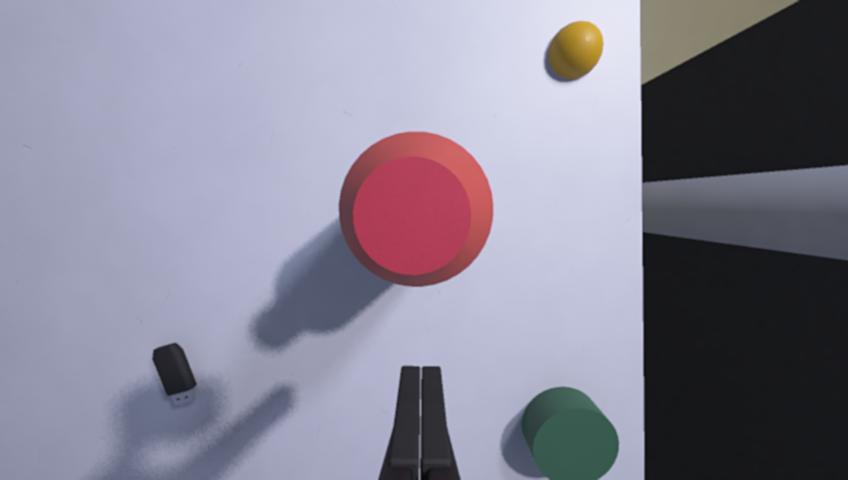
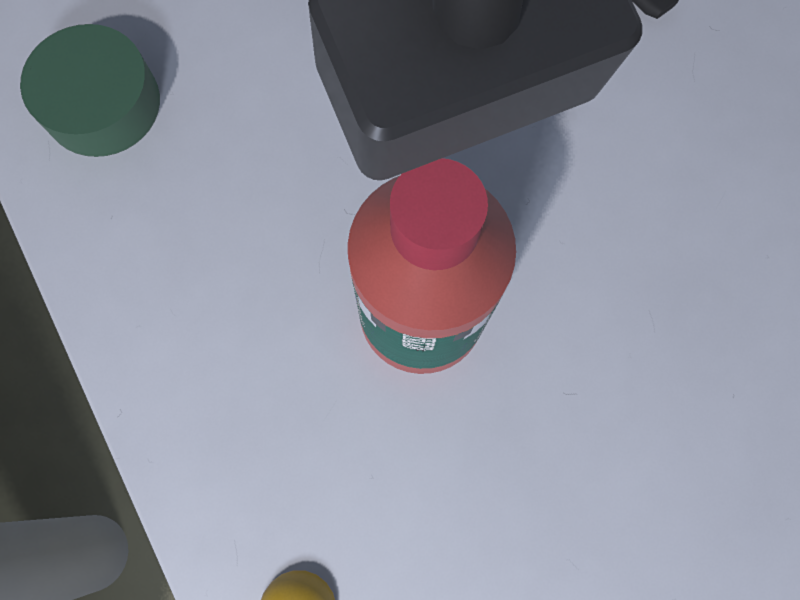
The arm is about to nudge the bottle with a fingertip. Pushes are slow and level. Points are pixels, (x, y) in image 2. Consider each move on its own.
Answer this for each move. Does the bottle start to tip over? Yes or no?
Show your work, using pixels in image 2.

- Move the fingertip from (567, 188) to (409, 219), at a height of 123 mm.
Center of mass: (427, 278)
The push is 123 mm up, and the edge of the base is 28 mm past the center of mass.
Tipping takes table friction over about 0.2, and most tables have more.
Answer: Yes

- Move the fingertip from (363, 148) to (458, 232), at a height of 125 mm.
Center of mass: (427, 278)
The push is 125 mm up, and the edge of the base is 29 mm past the center of mass.
Tipping takes table friction over about 0.2, and most tables have more.
Answer: Yes
